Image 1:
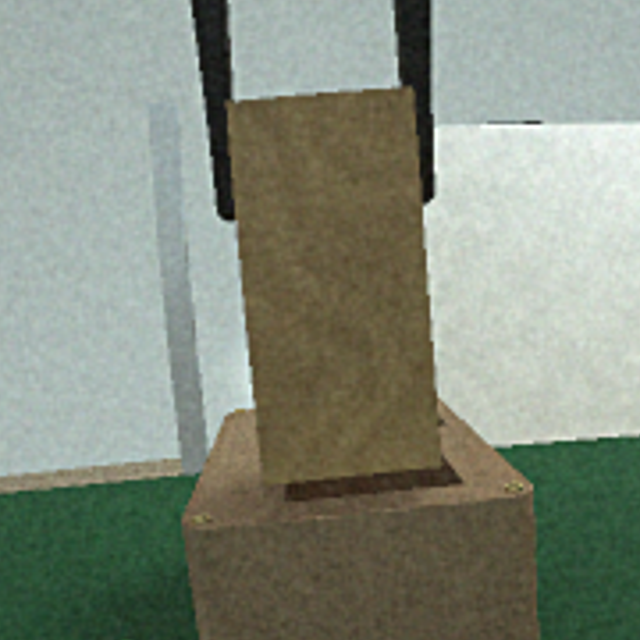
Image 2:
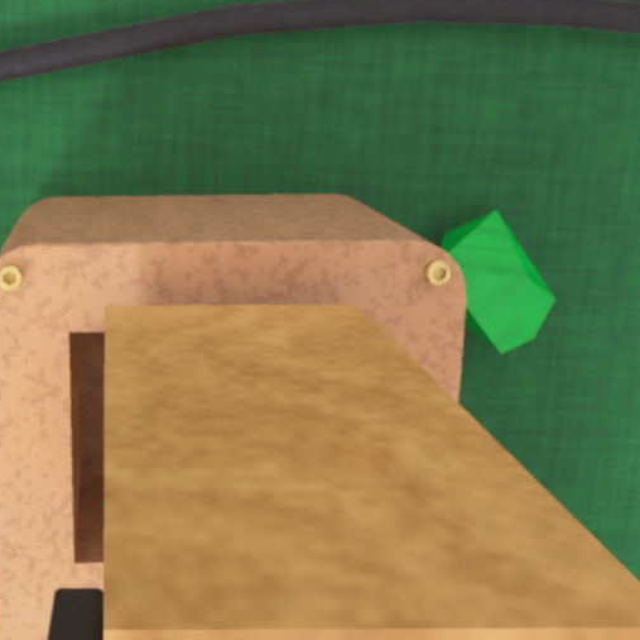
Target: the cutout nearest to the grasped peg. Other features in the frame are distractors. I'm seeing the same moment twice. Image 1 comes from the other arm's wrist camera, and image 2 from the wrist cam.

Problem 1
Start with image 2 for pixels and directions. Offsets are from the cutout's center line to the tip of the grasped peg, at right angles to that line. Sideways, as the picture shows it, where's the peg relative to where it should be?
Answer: Too far right
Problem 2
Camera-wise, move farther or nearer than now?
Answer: Farther
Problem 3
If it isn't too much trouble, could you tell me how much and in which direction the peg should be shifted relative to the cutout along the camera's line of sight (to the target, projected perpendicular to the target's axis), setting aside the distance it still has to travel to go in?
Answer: 5.7 mm away from the camera
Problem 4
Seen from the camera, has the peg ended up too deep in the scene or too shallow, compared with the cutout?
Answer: Too shallow
